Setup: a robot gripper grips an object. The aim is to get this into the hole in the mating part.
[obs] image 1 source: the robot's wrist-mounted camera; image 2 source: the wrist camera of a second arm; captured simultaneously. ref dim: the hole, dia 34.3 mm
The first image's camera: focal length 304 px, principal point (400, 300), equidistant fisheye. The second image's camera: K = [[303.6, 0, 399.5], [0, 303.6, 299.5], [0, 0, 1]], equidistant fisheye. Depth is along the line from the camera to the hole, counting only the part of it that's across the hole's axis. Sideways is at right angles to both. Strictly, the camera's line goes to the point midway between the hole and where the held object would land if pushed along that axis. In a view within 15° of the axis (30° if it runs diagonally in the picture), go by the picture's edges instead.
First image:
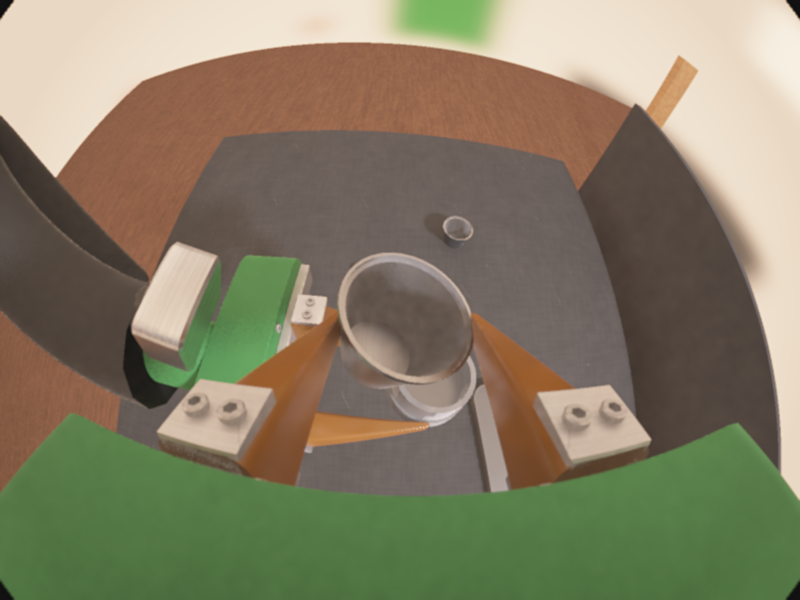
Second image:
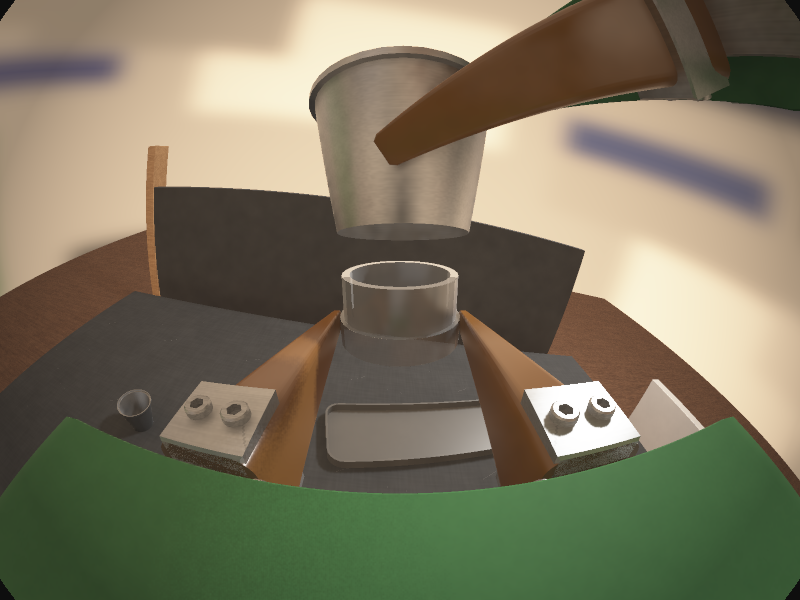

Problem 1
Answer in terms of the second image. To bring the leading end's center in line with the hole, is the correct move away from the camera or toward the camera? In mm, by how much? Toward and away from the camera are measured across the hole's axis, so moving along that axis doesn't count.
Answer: 29.7 mm away
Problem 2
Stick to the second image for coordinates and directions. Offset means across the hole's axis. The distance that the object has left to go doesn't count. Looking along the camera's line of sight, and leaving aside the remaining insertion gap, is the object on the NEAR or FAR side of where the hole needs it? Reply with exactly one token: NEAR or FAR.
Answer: NEAR
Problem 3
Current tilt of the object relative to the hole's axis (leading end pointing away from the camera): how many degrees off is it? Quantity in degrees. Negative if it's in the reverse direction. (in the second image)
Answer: -14
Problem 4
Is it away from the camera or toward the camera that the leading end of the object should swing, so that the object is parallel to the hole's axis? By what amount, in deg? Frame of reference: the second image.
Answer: 14° away
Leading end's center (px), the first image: (376, 352)
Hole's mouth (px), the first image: (436, 372)
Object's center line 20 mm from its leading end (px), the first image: (395, 331)
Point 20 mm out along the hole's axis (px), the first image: (449, 354)
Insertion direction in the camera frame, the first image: [-0.15, 0.57, 0.81]
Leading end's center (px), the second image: (403, 233)
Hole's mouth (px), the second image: (400, 272)
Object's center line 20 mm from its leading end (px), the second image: (402, 153)
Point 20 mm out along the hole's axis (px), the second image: (400, 213)
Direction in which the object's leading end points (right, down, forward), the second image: [0.00, 1.00, 0.09]
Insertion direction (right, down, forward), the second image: [0.00, 0.95, 0.33]
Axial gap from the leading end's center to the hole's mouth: 16.7 mm
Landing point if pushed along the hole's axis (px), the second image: (402, 301)
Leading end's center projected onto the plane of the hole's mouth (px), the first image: (373, 367)
